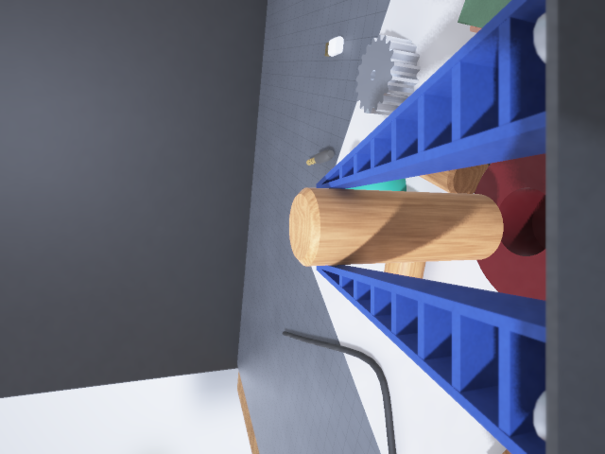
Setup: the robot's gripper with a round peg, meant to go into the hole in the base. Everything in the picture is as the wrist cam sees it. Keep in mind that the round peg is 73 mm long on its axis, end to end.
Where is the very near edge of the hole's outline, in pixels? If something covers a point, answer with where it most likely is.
(557, 221)
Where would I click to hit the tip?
(480, 226)
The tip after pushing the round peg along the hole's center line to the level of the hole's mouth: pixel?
(515, 226)
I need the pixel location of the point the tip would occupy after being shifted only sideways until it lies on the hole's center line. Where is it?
(488, 221)
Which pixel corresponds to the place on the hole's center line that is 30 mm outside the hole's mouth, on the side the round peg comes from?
(462, 221)
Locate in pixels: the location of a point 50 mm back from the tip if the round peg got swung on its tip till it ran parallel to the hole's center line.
(364, 226)
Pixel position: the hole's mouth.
(524, 222)
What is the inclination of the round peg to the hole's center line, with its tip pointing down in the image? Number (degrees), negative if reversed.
0
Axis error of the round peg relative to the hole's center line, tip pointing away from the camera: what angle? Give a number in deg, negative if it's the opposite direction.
0
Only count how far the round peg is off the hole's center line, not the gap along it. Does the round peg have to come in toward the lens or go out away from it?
in
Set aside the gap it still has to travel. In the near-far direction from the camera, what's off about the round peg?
It's too far from the camera.
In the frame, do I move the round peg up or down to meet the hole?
up
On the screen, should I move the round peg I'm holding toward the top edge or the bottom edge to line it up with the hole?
top
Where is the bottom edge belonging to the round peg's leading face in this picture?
(479, 254)
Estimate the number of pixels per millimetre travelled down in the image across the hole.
2.6
